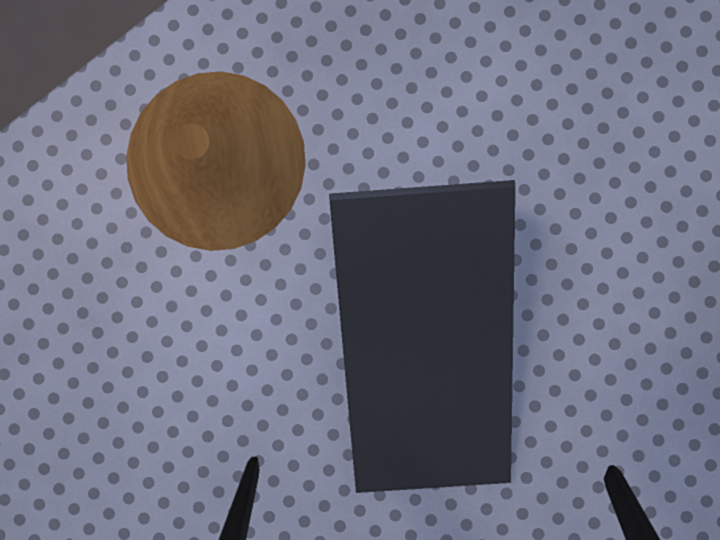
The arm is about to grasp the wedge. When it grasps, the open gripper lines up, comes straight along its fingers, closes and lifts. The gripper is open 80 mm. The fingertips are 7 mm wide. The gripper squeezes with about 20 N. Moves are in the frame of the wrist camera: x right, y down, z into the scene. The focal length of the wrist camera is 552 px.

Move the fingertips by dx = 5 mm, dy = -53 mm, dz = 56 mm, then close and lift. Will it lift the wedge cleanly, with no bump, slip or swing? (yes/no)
yes

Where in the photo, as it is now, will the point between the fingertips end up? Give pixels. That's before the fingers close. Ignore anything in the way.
(423, 248)
